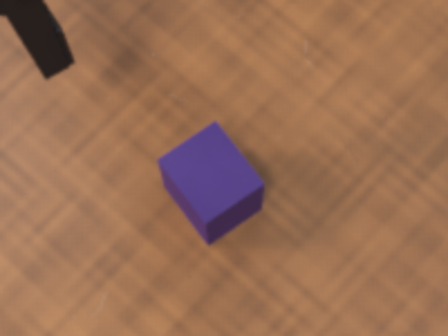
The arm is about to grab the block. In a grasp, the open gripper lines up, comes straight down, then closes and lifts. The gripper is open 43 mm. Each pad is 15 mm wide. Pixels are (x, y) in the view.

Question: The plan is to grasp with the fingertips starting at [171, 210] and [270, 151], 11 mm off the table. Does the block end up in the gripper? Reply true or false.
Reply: true
